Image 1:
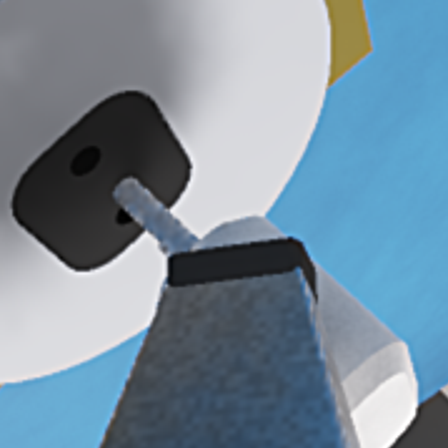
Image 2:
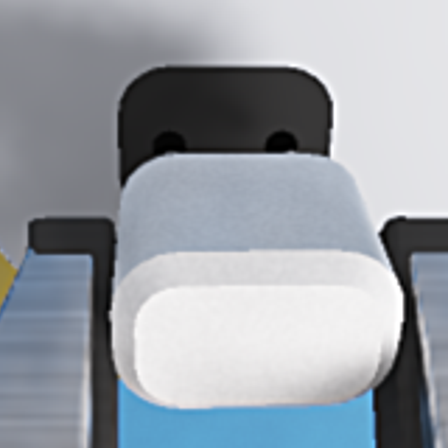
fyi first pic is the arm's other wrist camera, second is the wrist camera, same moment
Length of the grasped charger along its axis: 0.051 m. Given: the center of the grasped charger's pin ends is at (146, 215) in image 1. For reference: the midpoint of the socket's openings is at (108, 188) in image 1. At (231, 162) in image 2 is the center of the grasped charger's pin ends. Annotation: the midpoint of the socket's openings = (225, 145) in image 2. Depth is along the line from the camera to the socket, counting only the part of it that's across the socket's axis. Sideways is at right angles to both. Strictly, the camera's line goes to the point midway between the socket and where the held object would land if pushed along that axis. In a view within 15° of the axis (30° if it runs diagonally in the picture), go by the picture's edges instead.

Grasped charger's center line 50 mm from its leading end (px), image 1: (363, 428)
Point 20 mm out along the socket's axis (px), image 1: (180, 263)
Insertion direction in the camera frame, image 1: [-0.62, -0.71, 0.35]
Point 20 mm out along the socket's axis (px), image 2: (237, 201)
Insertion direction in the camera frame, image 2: [-0.04, -0.59, 0.80]
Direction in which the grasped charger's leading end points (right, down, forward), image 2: [-0.01, -0.57, 0.82]
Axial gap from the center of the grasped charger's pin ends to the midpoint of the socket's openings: 9 mm
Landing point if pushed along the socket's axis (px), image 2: (226, 138)
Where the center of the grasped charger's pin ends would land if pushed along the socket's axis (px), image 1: (114, 182)
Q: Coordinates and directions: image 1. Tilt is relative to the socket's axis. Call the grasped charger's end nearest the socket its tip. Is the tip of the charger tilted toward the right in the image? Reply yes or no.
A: no
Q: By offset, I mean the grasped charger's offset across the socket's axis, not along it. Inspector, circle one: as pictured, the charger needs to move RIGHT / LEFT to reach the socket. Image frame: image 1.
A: Left
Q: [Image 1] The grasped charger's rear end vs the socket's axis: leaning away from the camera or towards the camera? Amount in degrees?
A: Towards, 1.6°
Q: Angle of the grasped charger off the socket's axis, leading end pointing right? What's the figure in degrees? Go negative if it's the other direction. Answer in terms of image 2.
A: 1.3
